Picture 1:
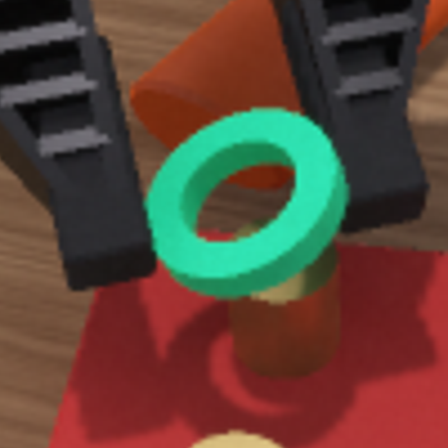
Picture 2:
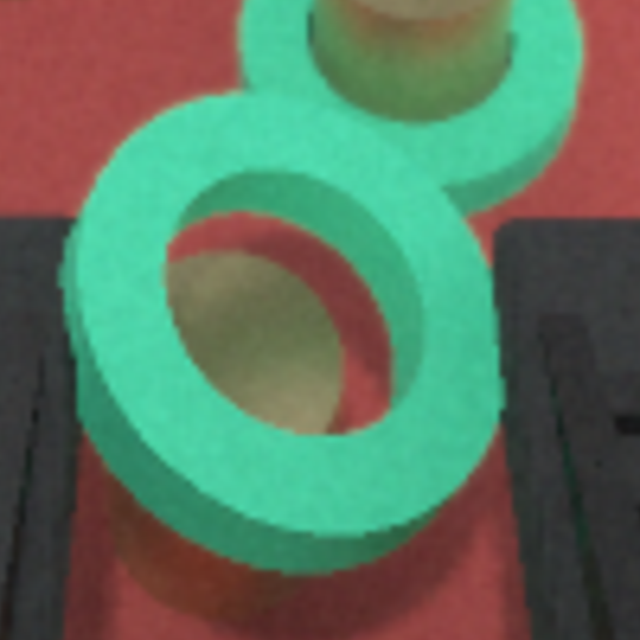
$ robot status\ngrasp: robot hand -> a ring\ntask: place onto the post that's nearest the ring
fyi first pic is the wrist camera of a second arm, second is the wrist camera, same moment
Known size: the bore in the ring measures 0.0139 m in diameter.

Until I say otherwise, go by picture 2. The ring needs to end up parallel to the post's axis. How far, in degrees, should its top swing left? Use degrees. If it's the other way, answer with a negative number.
19.5

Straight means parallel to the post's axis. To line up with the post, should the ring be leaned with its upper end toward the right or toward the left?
Its upper end should be leaned toward the left.

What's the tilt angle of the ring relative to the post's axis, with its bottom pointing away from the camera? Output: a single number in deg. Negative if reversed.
0.1

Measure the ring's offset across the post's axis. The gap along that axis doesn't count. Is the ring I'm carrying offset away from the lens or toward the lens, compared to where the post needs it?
It's offset toward the lens.

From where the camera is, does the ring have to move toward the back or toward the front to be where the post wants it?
back

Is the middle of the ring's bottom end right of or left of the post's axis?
Right
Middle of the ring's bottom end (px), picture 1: (252, 213)
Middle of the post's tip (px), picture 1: (280, 257)
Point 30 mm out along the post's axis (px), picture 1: (267, 58)
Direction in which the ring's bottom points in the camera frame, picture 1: [0.26, 0.64, 0.73]
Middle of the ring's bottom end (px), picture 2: (267, 339)
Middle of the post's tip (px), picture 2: (220, 365)
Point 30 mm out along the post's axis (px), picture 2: (217, 9)
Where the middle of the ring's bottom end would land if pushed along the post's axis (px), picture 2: (266, 402)
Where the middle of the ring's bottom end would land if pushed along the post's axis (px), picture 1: (255, 249)

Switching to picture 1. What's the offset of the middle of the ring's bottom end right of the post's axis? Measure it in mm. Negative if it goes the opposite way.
-2.8

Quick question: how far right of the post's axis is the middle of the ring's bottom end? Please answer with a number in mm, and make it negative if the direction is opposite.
-2.8
